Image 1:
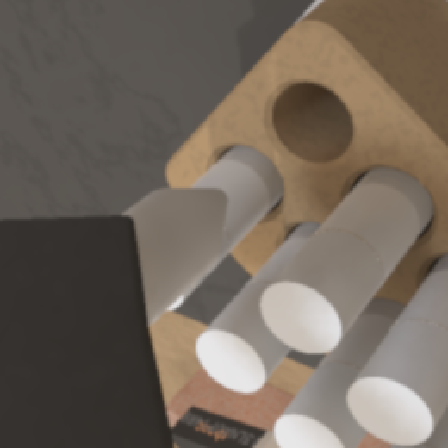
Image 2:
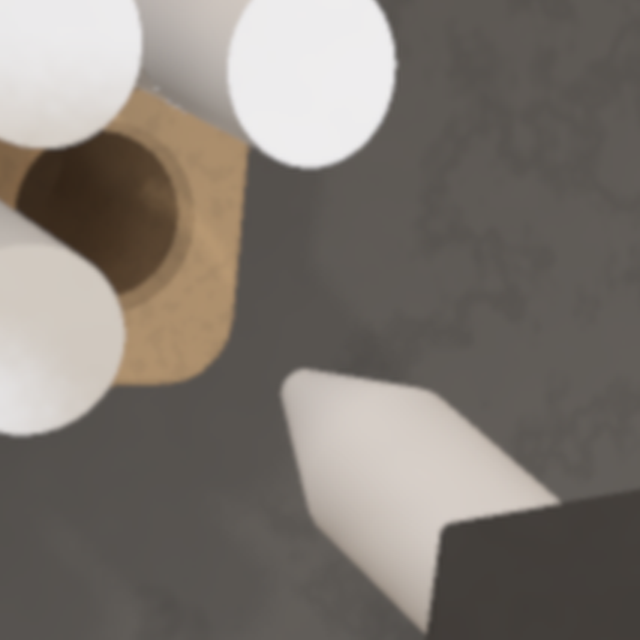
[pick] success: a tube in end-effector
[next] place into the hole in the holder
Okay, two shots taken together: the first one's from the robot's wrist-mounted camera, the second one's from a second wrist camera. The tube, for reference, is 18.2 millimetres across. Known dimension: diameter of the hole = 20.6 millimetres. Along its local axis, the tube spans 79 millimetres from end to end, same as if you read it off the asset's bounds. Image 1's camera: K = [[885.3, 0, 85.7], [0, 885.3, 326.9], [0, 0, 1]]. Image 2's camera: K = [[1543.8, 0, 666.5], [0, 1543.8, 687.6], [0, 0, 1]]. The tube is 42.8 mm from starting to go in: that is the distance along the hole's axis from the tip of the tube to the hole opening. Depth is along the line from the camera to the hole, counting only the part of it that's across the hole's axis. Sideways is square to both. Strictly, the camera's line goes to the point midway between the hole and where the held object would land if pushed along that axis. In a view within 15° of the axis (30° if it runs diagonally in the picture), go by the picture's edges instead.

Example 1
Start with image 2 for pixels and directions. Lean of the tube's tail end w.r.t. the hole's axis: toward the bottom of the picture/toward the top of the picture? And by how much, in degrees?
down, 9 deg
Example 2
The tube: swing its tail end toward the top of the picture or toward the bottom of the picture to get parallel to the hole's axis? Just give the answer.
up
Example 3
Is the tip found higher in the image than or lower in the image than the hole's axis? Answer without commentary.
lower
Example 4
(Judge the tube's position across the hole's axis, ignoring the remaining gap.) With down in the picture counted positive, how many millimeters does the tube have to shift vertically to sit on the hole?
-6 mm
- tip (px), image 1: (217, 198)
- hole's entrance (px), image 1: (308, 126)
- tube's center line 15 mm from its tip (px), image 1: (181, 229)
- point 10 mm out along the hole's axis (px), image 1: (288, 147)
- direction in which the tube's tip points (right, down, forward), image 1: [0.56, -0.49, 0.67]
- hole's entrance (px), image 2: (104, 220)
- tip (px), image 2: (300, 388)
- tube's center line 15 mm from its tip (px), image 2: (377, 460)
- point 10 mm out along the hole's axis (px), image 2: (141, 244)
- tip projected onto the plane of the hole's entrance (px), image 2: (124, 268)
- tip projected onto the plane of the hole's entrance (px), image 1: (315, 103)
